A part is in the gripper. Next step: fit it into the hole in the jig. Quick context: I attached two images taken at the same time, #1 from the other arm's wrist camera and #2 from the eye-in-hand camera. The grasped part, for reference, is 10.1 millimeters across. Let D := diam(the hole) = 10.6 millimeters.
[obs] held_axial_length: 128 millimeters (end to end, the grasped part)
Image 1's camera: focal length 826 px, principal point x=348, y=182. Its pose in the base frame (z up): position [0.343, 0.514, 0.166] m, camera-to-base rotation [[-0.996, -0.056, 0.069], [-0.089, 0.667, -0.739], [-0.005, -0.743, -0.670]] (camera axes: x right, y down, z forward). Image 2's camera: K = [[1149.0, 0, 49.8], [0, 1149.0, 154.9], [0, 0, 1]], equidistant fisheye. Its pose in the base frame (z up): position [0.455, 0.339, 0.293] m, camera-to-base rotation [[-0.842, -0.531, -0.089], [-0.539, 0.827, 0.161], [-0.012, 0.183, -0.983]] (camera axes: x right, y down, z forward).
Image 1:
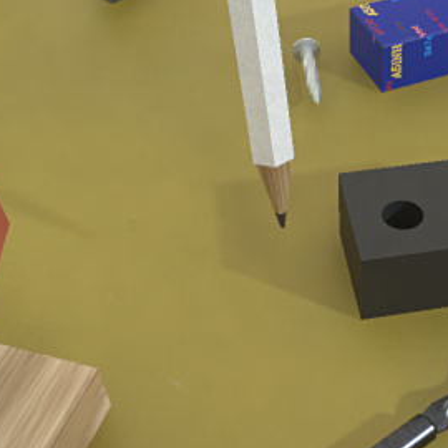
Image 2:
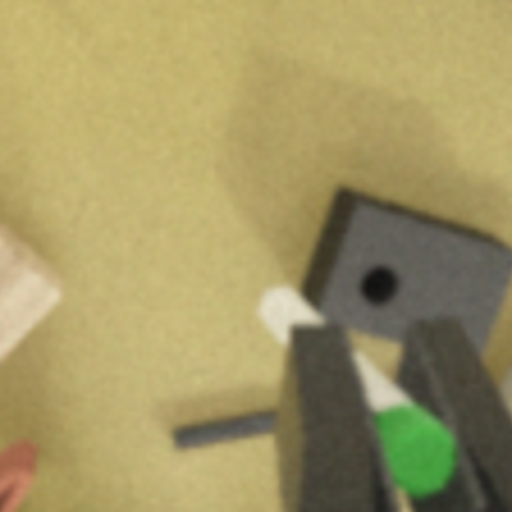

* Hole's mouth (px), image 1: x=402, y=214
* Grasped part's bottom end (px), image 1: x=282, y=227
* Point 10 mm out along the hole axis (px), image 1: x=404, y=185
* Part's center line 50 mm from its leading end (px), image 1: x=254, y=28
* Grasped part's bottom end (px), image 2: x=264, y=291
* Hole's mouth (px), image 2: x=379, y=285
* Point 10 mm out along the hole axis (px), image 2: x=390, y=297
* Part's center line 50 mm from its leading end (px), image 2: x=306, y=336
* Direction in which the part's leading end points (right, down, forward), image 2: [0.01, -0.06, 1.00]
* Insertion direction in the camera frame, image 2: [0.01, -0.18, 0.98]
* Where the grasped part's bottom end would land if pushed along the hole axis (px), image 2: x=258, y=281
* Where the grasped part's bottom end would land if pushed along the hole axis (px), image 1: x=285, y=253
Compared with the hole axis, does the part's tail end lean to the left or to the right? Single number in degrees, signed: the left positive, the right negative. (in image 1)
3
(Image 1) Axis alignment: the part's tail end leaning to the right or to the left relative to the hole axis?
Left
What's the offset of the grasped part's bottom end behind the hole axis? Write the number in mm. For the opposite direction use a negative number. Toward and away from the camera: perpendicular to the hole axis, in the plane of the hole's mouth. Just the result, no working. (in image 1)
-12.8
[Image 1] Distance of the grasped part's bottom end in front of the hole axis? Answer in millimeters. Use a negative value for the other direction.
12.8
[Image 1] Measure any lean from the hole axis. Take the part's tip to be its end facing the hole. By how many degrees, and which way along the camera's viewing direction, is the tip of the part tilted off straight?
6° toward the camera
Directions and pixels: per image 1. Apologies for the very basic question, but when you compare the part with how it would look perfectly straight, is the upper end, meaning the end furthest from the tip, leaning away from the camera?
Yes
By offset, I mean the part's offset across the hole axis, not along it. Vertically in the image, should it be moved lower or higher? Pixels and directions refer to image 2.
Lower
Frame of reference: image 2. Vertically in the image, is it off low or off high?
High
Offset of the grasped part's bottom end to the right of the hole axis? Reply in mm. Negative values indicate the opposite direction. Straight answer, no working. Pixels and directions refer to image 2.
-31.4
